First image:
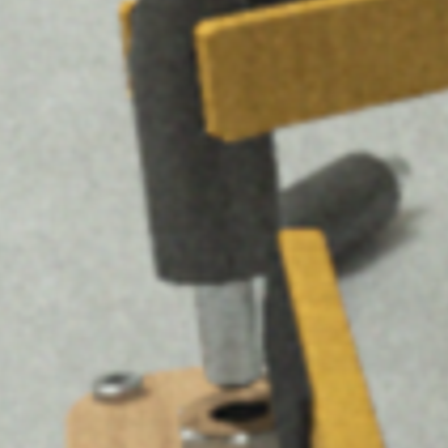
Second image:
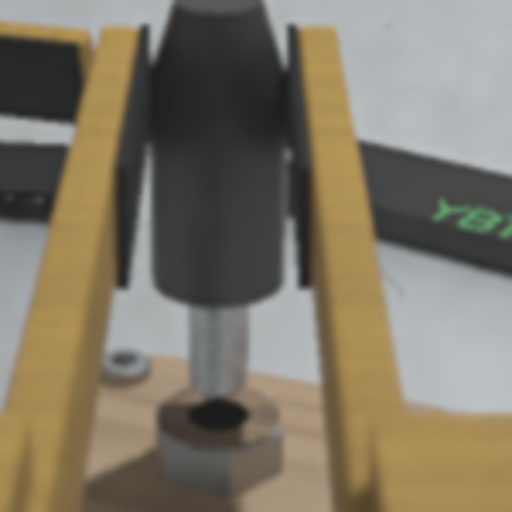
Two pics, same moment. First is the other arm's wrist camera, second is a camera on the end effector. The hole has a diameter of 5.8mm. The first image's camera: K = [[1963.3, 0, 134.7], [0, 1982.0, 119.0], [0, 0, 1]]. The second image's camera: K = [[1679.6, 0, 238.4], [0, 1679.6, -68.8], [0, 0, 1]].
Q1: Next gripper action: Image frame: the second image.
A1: It's lined up and straight, so guide it straight in.

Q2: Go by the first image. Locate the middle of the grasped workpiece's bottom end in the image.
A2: (236, 382)

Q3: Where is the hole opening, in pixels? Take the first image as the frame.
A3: (239, 411)

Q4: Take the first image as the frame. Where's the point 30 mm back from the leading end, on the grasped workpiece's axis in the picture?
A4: (195, 53)

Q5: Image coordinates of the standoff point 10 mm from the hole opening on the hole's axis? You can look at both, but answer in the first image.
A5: (226, 305)

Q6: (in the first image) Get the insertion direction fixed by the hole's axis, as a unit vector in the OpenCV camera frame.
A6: [0.13, 0.97, 0.22]

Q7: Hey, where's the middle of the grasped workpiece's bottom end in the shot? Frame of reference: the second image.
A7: (218, 387)

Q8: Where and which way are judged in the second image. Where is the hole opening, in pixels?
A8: (218, 415)

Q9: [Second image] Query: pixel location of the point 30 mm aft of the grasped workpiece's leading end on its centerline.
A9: (218, 77)

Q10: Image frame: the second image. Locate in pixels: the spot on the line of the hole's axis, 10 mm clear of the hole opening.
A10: (218, 316)

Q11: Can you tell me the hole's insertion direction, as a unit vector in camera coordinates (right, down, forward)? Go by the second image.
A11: [0.00, 0.97, 0.25]

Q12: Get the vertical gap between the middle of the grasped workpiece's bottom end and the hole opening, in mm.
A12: 2.8 mm

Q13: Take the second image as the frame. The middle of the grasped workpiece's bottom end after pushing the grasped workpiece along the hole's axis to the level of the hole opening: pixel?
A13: (218, 415)

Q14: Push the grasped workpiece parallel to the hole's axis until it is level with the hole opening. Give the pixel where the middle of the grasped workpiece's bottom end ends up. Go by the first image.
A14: (239, 411)
